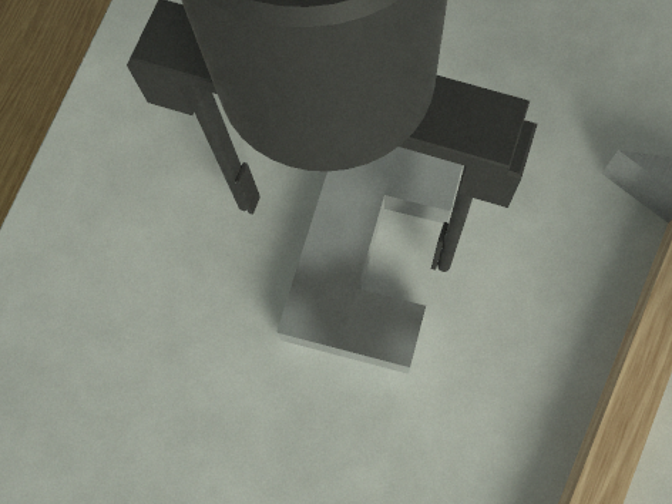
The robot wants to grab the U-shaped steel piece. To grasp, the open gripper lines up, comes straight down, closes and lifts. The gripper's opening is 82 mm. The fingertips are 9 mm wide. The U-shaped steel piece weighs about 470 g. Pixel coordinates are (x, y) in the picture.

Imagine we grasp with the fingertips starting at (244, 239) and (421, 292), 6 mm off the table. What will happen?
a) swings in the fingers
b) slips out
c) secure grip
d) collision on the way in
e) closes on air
c
